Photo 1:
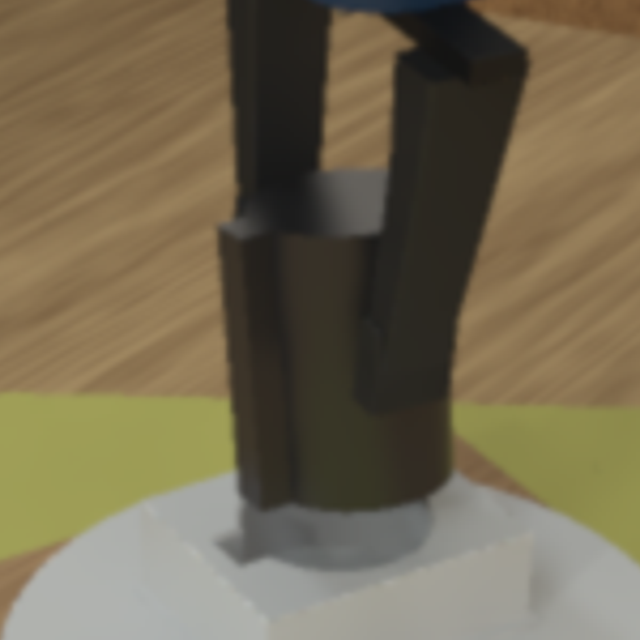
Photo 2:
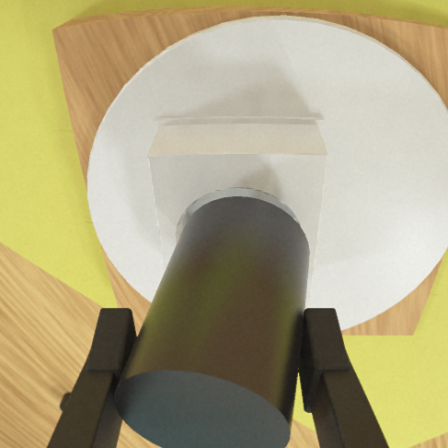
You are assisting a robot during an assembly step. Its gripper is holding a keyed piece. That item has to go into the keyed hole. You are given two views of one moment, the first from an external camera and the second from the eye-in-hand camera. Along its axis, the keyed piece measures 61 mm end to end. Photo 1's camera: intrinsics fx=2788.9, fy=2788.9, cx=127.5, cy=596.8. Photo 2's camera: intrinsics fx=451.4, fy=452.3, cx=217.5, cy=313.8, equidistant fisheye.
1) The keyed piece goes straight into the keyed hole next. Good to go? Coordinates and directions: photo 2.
Not yet. Swing the keyed piece's tail end 9 deg right, pivoting on its leading end. Turn it 2 deg counterclockwise, as seen from its tail end. Shift the keyed piece 2.0 mm left and 4.7 mm farther from the camera. Then push it straight in.
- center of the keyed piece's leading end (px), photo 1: (359, 471)
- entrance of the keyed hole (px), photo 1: (334, 515)
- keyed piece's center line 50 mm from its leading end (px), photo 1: (346, 251)
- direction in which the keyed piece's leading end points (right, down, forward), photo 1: [0.09, 0.88, 0.46]
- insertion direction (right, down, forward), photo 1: [0.02, 0.82, 0.57]
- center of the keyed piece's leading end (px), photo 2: (244, 251)
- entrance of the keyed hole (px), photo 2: (238, 241)
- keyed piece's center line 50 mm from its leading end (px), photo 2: (210, 385)
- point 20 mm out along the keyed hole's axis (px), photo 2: (237, 282)
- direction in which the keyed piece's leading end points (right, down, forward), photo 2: [0.20, -0.72, 0.66]
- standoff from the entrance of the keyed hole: 11.0 mm
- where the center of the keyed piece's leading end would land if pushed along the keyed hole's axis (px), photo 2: (244, 230)
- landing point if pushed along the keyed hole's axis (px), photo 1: (358, 514)

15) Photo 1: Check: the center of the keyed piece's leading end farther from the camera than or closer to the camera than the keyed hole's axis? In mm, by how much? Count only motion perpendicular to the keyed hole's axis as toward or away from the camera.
farther, 0.8 mm

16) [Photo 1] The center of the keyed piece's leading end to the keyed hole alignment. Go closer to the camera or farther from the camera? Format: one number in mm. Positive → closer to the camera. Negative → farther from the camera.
0.8
